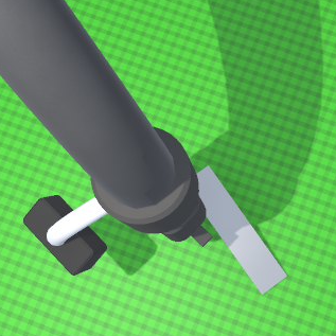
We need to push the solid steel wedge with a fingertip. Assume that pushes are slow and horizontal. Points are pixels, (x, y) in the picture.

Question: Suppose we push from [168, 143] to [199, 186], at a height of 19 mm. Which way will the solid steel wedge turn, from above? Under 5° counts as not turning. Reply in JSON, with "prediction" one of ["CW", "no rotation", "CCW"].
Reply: {"prediction": "no rotation"}
